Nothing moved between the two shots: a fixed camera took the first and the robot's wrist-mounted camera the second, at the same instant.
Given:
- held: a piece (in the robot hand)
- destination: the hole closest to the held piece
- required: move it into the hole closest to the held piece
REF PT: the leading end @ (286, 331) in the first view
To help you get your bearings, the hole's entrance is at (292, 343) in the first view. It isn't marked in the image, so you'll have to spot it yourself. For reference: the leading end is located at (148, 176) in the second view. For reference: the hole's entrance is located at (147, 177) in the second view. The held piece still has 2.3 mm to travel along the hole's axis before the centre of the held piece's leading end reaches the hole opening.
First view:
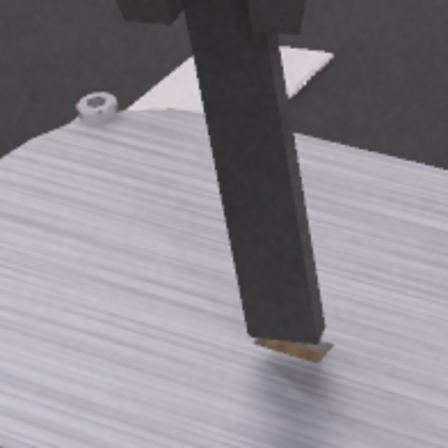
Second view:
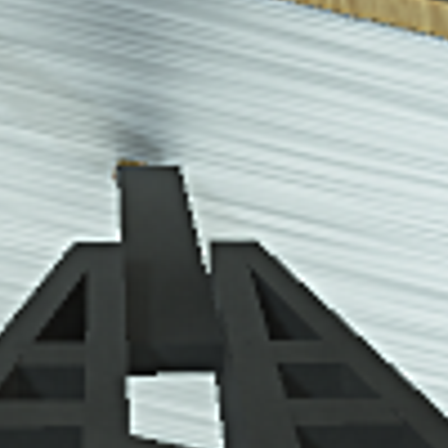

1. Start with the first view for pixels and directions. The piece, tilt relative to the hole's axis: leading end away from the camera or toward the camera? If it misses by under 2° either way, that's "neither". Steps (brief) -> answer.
If it were straight, the piece would be seen about 52° from end-on
It's seen about 47° from end-on
Its rear end leans 52 - 47 = 5° toward the camera, so its leading end points away from the camera
Answer: Away

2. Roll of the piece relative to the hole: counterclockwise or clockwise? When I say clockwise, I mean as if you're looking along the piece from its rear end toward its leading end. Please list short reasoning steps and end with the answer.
Across its leading end, its midline runs from (252, 327) to (322, 335)
Matched to the hole, that would run from (255, 321) to (318, 342)
So it's rolled about 14° counterclockwise
Answer: Counterclockwise

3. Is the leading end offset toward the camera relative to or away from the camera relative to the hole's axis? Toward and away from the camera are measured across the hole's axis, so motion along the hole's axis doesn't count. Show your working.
The first view: leading end at (286, 331), hole at (292, 343)
The second view: leading end at (148, 176), hole at (147, 177)
Let g be the gap along the axis, d the offset away from the first view's camera, and s the offset to the right in the first view
s ≈ -0.4 mm
In the first view it looks 1.3 mm out along the axis: 0.79 g + 0.62 d = 1.3
In the second view it looks 0.0 mm out along the axis: 0.33 g + 0.91 d + 0.24 s = 0.0
Solving: g = 2.2 mm, d = -0.7 mm
Answer: Toward

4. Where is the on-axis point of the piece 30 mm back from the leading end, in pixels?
(244, 94)

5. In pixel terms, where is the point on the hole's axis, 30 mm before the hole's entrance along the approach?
(255, 93)

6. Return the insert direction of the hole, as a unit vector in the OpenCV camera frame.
[0.09, 0.82, 0.56]

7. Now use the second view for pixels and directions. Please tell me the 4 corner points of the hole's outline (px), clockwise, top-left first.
(118, 158), (181, 172), (175, 195), (112, 181)

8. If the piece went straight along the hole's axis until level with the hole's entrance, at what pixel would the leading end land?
(147, 170)

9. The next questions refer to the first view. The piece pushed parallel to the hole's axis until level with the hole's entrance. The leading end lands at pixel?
(289, 349)
